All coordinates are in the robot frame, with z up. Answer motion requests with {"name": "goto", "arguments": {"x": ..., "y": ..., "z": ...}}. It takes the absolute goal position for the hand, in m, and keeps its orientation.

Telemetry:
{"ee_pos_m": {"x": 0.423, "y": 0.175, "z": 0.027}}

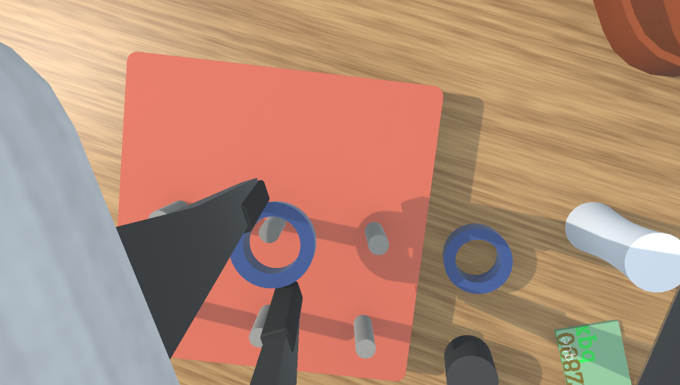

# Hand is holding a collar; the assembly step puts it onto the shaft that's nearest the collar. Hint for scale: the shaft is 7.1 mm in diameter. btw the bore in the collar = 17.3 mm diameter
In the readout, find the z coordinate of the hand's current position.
0.027 m
